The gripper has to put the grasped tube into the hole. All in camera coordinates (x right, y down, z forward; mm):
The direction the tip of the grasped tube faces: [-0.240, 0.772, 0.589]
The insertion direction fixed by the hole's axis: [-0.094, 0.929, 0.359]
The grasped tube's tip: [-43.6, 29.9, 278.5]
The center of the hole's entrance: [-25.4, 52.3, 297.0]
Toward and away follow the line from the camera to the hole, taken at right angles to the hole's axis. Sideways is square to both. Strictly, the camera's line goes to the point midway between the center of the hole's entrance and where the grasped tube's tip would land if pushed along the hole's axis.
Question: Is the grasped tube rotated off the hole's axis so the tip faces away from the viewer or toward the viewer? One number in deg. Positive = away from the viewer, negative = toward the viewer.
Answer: 17
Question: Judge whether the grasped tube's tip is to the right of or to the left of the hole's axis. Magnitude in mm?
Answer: 21 mm left
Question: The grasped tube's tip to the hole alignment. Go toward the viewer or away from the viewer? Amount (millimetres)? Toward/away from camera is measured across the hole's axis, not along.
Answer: 7 mm away
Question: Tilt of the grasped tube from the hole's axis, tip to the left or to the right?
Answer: left
